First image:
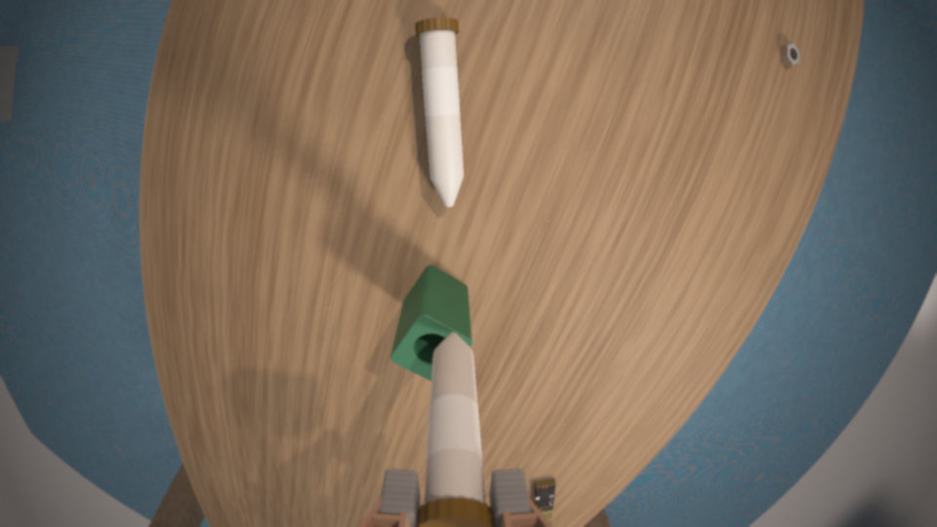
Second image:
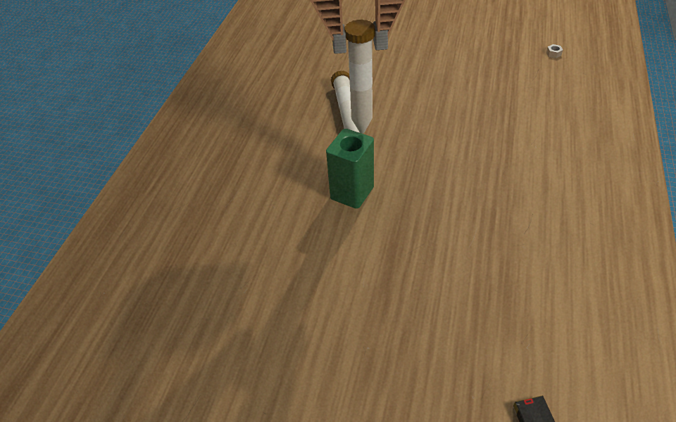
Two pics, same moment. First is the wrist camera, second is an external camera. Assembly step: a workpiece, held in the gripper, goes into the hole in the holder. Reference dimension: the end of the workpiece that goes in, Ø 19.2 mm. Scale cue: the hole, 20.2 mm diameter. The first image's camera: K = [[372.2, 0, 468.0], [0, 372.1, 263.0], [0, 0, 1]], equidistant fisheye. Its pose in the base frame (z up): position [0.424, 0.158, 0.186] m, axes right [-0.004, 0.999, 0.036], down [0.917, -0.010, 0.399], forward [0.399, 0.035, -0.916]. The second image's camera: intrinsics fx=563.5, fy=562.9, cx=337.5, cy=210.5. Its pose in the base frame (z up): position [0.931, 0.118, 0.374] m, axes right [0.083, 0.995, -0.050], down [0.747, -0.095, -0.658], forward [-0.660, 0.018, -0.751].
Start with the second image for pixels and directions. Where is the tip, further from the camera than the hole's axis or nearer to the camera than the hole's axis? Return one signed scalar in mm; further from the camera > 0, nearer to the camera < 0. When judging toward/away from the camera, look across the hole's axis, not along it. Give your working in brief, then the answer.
The second image: tip at [362, 131], hole at [350, 143]
The first image: tip at [453, 336], hole at [431, 349]
Let g be the gap along the axis, d the offset away from the second image's camera, and s the offset to the right in the second image
s ≈ 10.7 mm
In the second image it looks 10.2 mm out along the axis: 0.74 g + 0.67 d - 0.01 s = 10.2
In the first image it looks -7.7 mm out along the axis: 0.6 g - 0.8 d - 0.02 s = -7.7
Solving: g = 3.2 mm, d = 11.8 mm
=> 11.8
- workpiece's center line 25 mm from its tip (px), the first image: [453, 367]
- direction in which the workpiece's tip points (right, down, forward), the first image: [-0.04, -0.40, 0.92]
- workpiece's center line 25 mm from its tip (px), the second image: [361, 110]
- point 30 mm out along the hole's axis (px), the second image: [349, 117]
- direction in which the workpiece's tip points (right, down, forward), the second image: [0.05, 0.66, 0.75]
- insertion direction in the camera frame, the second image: [0.05, 0.66, 0.75]
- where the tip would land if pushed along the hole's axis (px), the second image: [362, 134]
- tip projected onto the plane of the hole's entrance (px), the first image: [453, 332]
